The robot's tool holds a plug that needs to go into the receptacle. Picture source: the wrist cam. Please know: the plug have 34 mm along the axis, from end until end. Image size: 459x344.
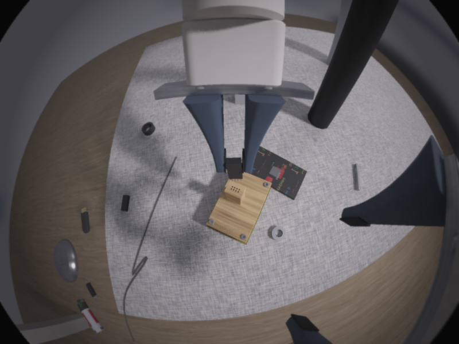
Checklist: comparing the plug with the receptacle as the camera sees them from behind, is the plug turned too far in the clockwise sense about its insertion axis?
No

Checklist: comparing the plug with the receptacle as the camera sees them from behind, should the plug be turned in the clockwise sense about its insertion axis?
Yes

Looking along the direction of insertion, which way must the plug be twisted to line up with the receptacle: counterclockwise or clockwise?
clockwise

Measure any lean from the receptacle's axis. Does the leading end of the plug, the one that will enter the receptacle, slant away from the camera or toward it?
toward

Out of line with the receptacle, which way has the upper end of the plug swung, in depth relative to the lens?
Away from the lens

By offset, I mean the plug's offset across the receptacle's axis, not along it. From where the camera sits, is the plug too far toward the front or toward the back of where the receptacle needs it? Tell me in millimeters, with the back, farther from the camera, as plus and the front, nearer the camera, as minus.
+2 mm

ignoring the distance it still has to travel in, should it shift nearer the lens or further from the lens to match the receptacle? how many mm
nearer the lens, 2 mm

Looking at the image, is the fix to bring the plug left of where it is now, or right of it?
The fix is to bring it left.

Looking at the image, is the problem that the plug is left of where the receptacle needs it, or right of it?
It's right of it.

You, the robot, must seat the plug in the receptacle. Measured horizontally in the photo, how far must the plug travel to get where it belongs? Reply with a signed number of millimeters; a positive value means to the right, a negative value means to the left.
-2 mm

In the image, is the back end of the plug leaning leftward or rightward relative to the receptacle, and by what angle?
Leftward, 3°
